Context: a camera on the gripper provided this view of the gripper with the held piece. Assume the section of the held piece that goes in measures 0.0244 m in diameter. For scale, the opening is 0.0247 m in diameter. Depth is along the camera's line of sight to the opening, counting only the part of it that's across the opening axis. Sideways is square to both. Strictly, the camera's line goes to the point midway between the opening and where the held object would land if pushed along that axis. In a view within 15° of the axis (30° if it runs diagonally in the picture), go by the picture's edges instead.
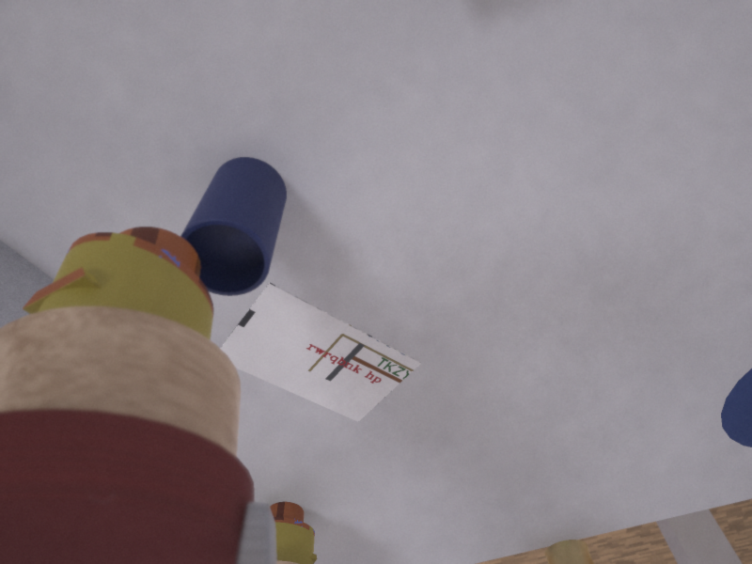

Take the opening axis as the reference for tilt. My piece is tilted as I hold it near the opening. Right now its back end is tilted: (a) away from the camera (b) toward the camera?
a

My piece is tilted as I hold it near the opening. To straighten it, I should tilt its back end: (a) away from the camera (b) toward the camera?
b

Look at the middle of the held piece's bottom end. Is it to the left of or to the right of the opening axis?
Left

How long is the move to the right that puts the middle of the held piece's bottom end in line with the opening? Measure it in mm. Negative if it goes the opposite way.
16.9

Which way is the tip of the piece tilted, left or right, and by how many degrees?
Left, 9 degrees
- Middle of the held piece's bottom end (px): (154, 260)
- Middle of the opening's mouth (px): (223, 260)
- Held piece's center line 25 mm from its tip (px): (135, 328)
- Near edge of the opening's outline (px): (239, 229)
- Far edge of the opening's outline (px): (208, 288)
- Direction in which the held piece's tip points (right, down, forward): [-0.14, -0.68, 0.72]
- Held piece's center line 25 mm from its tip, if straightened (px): (119, 319)
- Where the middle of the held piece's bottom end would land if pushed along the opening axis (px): (167, 238)
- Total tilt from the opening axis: 10°
